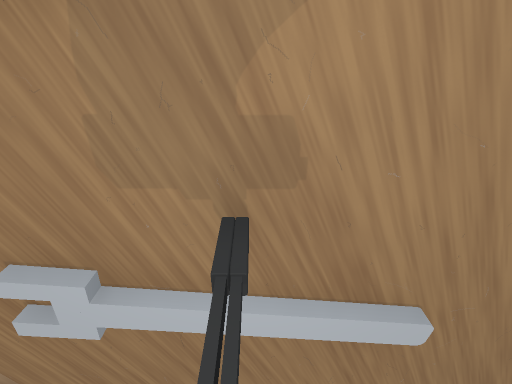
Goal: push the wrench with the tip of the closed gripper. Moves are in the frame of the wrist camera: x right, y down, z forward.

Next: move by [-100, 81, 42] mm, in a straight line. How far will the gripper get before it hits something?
About 81 mm

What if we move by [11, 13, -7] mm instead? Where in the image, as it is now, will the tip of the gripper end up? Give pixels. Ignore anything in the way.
[254, 253]

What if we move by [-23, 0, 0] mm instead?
[195, 226]

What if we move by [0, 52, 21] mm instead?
[238, 302]
